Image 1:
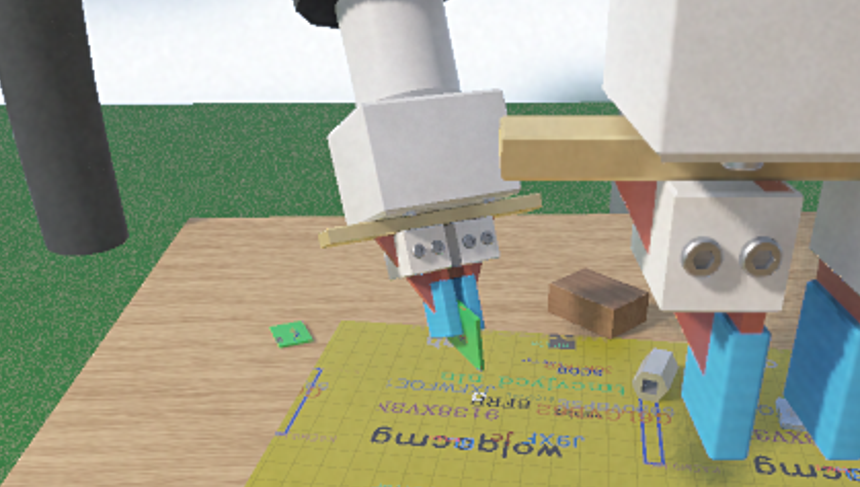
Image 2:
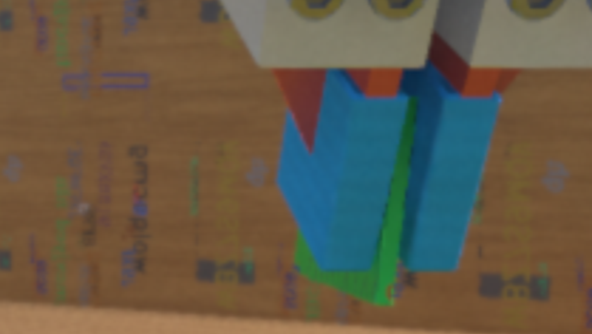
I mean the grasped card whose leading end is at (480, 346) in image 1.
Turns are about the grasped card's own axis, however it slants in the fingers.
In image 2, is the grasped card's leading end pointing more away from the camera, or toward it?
Away

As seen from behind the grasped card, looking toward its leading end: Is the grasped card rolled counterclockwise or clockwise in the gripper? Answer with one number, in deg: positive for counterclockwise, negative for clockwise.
-6.2

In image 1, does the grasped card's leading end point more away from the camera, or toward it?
Toward
